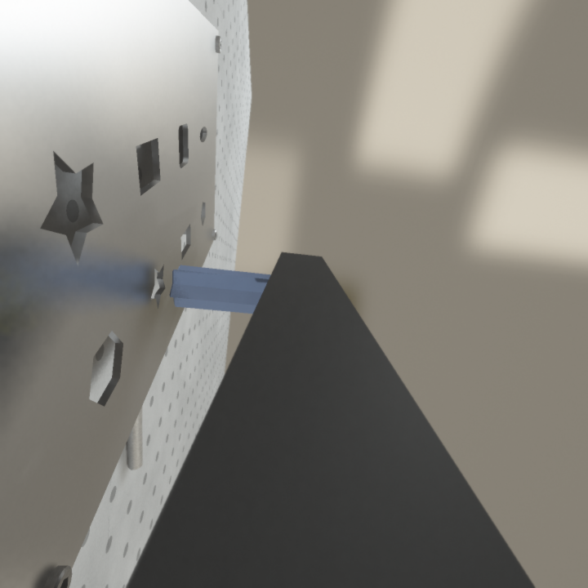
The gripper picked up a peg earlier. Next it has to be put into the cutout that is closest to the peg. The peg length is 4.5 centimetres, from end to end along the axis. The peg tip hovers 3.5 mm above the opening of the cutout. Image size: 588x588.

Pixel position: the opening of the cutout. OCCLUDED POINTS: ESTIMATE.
(158, 285)

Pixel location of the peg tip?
(174, 284)

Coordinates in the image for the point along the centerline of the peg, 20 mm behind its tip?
(243, 291)

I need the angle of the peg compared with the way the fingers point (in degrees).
93 degrees

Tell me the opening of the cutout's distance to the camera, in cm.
10.1 cm

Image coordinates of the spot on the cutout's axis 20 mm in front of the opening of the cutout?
(230, 292)

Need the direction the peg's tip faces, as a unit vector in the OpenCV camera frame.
[-0.99, -0.10, -0.12]

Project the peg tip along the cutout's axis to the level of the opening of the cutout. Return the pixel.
(162, 283)

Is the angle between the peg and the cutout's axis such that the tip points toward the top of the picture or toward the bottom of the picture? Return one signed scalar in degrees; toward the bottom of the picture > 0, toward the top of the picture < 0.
0

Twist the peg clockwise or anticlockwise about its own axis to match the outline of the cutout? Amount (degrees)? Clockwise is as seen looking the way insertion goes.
0 degrees

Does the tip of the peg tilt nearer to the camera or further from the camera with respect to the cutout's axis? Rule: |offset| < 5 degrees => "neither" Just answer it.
neither

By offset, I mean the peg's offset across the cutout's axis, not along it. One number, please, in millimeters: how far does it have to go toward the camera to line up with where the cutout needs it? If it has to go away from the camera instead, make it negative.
+3 mm

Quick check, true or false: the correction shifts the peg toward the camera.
True
